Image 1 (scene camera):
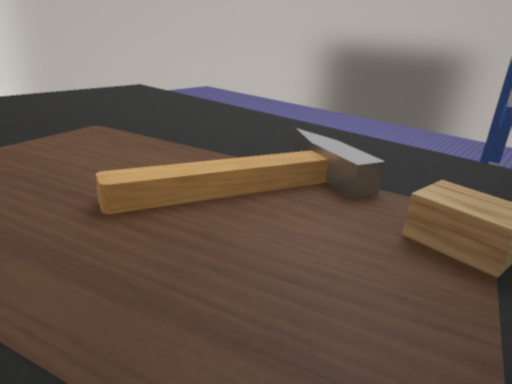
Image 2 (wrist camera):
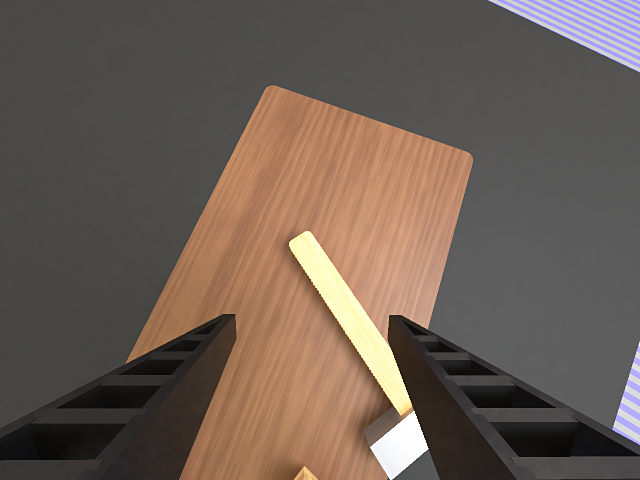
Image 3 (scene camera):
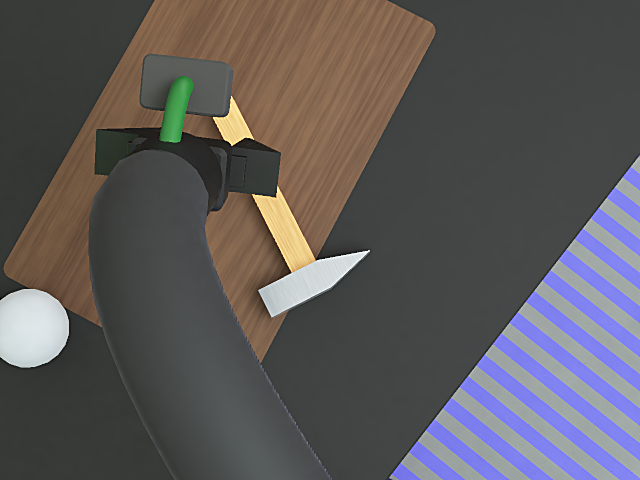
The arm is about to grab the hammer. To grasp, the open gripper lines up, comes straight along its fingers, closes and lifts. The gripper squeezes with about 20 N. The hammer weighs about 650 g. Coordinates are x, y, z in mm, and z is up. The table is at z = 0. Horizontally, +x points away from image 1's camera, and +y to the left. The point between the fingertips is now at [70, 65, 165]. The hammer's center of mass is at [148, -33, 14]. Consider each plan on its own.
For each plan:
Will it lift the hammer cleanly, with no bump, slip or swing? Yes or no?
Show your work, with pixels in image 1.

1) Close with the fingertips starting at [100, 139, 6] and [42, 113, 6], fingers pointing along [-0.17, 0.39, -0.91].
Open fingertips: [116, 181] and [127, 215]
Their height above the table: 6 mm
Way in: clear.
The fingers overlap it by 20 mm from their tips.
Width at the pads: 26 mm
Once gripped, the pads press on it head-on.
Weight: about 650 g
Center of mass: [324, 163]
That's more twist than the pads can resist.
Answer: No

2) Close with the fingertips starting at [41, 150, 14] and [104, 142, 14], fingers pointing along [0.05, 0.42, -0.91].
Open fingertips: [68, 201] and [112, 168]
Their height above the table: 14 mm
Way in: clear.
The fingers overlap it by 11 mm from their tips.
They meet a corner or a slope.
That's too steep for friction to hold.
Answer: No
